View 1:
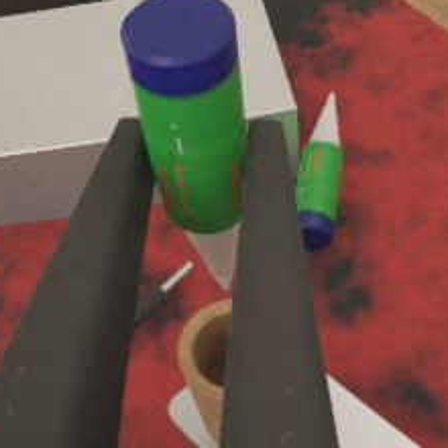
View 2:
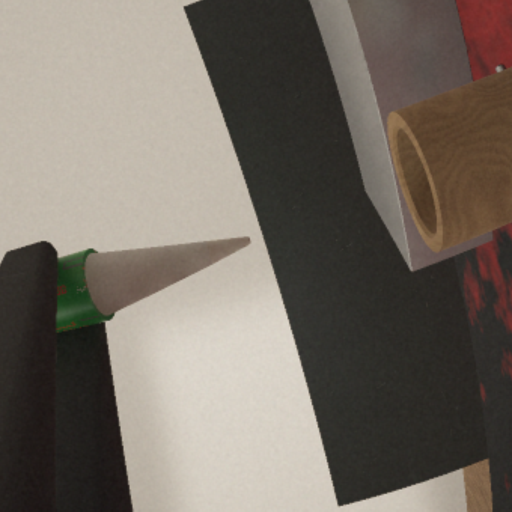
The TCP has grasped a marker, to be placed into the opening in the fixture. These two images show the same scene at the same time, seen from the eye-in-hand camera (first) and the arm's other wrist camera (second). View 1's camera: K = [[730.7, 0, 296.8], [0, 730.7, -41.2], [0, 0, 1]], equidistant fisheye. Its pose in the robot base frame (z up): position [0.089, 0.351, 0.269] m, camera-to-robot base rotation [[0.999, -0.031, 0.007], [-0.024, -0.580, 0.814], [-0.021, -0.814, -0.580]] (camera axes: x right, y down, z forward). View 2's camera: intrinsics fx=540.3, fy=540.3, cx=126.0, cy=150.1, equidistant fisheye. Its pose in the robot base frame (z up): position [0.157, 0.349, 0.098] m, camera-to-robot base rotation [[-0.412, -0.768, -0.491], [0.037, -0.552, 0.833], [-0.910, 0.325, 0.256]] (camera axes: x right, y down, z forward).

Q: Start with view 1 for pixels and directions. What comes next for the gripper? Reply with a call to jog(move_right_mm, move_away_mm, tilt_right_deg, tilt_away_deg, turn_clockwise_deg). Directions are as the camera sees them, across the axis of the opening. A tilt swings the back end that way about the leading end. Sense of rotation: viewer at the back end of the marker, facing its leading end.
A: jog(-0.7, 1.6, 0, 0, 0)
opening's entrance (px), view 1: [236, 348]
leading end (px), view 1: [226, 286]
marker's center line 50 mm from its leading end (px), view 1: [201, 161]
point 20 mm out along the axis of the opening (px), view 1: [230, 319]
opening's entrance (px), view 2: [414, 182]
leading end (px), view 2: [249, 240]
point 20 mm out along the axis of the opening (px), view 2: [335, 210]
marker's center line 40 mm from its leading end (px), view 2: [94, 285]
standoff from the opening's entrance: 41.1 mm
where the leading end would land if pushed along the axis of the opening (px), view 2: [415, 182]
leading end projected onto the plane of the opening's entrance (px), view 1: [240, 352]
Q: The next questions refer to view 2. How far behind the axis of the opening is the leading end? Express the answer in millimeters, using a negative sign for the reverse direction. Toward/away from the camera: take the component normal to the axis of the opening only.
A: -1.7
